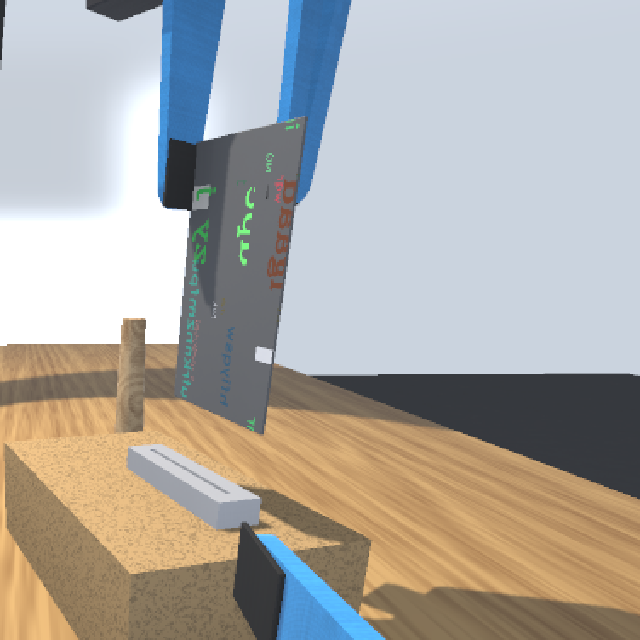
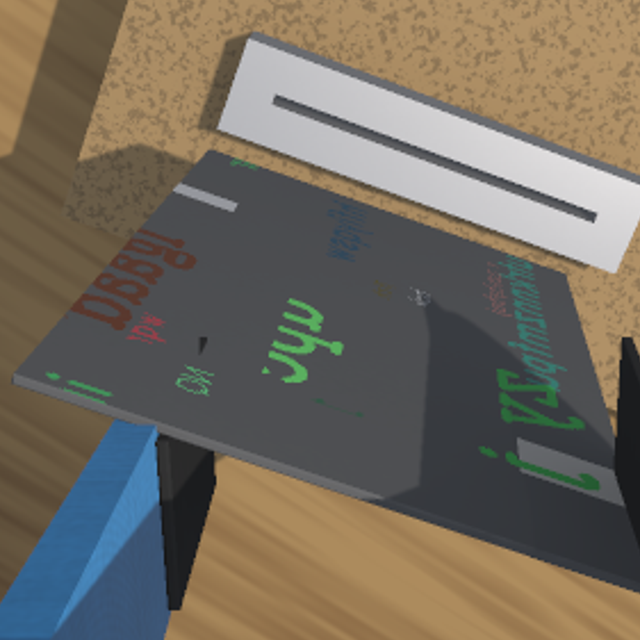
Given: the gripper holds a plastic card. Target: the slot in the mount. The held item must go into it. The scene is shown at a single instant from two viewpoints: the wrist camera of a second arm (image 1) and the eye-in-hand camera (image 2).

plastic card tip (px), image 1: (213, 413)
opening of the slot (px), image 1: (186, 469)
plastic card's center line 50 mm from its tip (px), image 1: (230, 259)
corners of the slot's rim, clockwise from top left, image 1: (150, 450), (154, 449), (229, 492), (225, 493)
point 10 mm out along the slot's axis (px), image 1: (188, 442)
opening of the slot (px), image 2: (437, 159)
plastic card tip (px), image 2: (388, 214)
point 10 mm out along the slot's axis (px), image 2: (439, 174)
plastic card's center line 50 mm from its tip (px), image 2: (368, 333)
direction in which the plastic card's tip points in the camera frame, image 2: [0.02, -0.28, 0.96]
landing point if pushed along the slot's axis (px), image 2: (388, 178)
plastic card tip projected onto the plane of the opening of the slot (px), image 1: (208, 472)
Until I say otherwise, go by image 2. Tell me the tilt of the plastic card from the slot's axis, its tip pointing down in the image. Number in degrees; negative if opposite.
+1
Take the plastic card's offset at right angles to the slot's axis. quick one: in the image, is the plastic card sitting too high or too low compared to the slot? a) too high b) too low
b
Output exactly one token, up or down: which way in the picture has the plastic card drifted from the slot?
down
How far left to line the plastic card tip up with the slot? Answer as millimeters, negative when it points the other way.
-8
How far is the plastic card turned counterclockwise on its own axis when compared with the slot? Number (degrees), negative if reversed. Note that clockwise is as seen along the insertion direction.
+1
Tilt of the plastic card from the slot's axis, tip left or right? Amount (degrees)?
right, 2 deg
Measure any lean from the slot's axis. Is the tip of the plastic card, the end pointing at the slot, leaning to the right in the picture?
Yes
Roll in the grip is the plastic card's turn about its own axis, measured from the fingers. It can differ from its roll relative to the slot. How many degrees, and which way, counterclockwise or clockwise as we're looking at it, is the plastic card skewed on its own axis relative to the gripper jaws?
20 degrees clockwise
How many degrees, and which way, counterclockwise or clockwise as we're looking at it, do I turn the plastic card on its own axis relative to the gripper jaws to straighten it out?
20 degrees counterclockwise
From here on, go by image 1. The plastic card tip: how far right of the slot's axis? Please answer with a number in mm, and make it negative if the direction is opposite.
+8
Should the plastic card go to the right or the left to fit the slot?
It should go to the left.
